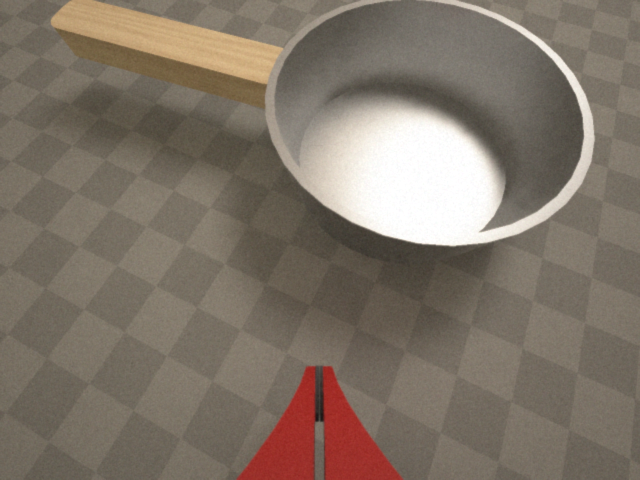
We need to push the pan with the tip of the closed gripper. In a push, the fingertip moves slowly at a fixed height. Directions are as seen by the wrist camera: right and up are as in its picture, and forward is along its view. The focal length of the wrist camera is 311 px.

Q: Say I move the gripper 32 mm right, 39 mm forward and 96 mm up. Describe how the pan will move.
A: It slides along with almost no turn.

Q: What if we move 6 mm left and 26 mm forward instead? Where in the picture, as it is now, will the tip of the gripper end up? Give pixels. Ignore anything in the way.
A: (304, 342)

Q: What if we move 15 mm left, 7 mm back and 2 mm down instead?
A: (268, 386)
